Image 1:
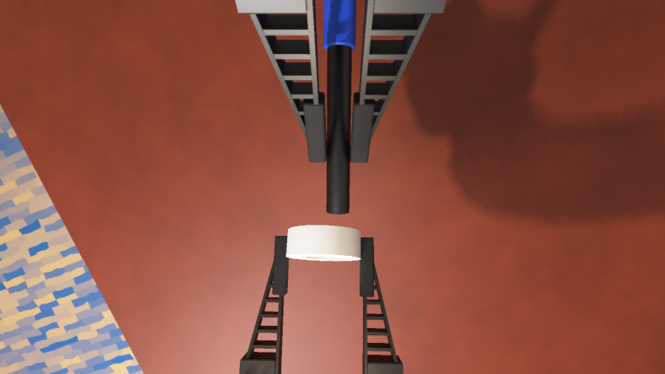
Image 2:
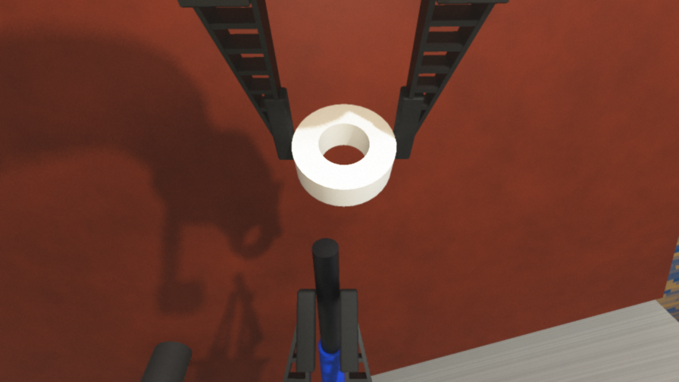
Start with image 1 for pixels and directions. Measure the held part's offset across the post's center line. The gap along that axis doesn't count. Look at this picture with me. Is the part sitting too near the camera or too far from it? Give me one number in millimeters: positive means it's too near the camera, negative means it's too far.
-29.6 mm
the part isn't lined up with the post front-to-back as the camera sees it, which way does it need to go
forward, toward the camera
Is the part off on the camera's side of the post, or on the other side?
the other side
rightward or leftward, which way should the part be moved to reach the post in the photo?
rightward
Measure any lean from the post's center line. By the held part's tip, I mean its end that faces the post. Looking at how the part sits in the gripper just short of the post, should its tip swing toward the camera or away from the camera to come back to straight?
Its tip should swing 26° toward the camera.
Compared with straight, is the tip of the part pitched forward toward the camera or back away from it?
The tip is pitched back away from the camera.
